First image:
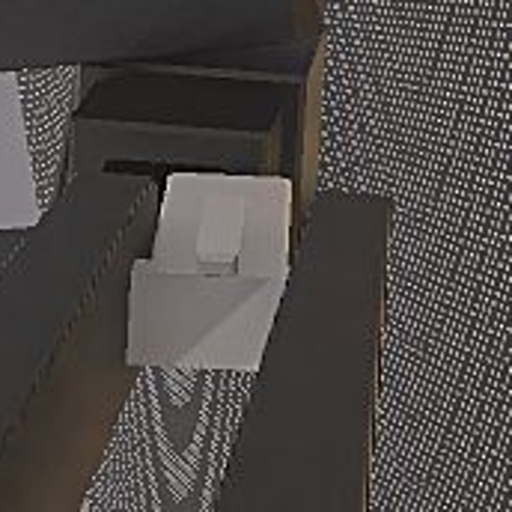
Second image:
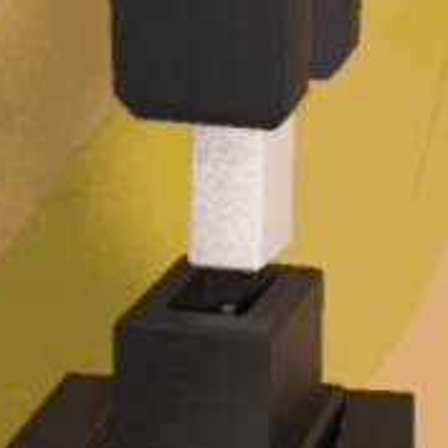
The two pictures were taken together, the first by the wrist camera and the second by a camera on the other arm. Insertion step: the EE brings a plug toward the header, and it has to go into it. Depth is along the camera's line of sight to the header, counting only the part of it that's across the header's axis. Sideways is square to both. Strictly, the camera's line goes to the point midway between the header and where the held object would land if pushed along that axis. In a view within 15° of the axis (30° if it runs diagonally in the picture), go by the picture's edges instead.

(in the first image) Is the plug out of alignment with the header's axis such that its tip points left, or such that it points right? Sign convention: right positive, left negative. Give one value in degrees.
-4
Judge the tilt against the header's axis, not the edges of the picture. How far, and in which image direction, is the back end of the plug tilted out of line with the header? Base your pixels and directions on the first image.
4° to the right
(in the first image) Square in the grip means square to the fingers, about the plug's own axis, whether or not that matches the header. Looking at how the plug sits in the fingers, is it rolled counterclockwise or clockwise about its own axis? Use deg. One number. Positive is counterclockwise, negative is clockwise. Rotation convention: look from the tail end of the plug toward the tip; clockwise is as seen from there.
0
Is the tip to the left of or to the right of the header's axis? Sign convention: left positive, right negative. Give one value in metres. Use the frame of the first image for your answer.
-0.004
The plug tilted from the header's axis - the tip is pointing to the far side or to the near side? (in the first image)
far side
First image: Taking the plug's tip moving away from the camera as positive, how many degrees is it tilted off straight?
3°
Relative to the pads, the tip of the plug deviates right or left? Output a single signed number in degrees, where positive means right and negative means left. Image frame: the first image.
-5
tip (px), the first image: (228, 210)
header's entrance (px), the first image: (164, 202)
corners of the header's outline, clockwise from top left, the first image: (103, 157), (229, 168), (225, 246), (100, 235)
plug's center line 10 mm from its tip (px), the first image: (221, 263)
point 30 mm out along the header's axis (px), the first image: (71, 388)
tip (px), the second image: (240, 255)
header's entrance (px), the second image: (222, 291)
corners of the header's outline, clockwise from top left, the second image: (202, 266), (279, 274), (243, 317), (162, 309)
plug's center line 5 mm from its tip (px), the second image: (242, 181)
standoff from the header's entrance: 0.001 m
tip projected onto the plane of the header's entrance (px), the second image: (240, 269)
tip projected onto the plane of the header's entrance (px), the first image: (230, 205)
